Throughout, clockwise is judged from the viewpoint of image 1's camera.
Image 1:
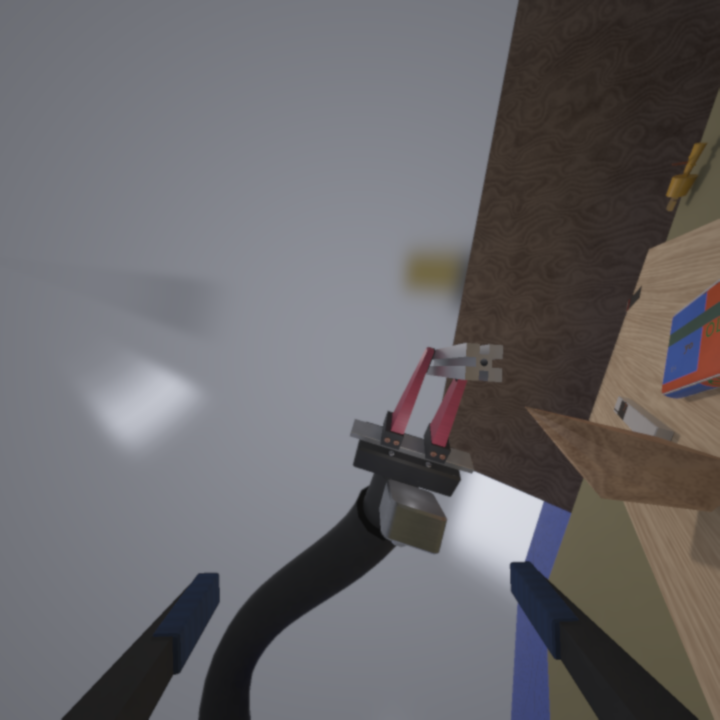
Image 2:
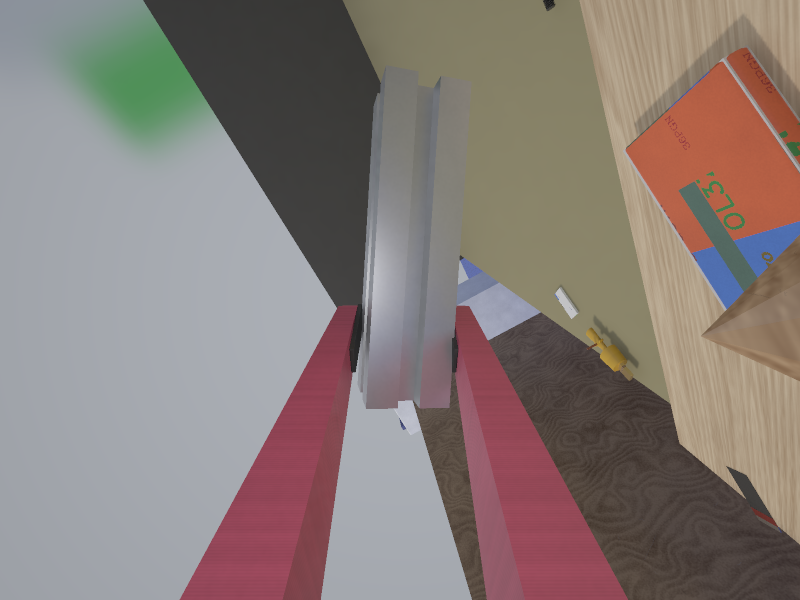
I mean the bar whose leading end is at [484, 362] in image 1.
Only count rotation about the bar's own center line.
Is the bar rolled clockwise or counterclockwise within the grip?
counterclockwise
